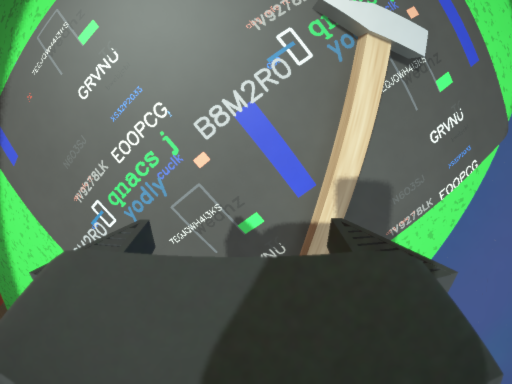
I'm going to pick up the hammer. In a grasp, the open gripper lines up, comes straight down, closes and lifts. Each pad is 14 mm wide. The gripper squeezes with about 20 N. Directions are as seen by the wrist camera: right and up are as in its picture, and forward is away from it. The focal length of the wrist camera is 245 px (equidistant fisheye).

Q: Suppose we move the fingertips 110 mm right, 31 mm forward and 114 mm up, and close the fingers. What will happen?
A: It's held firmly, and lifts cleanly.
